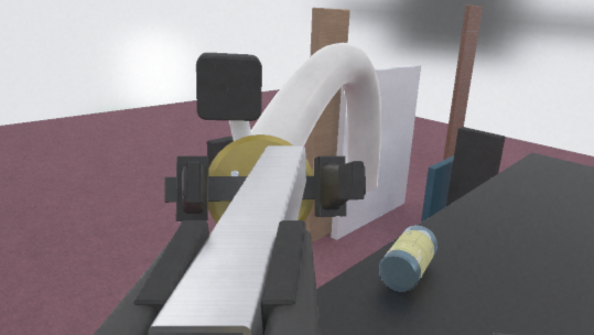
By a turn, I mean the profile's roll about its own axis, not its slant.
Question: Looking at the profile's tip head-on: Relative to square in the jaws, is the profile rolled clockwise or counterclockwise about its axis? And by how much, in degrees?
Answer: 0°
